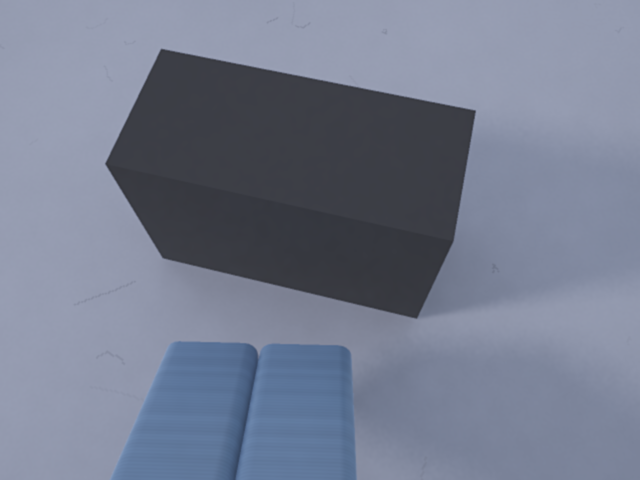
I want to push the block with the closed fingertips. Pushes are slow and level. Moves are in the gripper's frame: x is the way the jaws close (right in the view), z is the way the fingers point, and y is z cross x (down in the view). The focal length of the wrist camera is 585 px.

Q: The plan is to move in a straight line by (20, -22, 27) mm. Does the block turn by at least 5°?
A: Yes
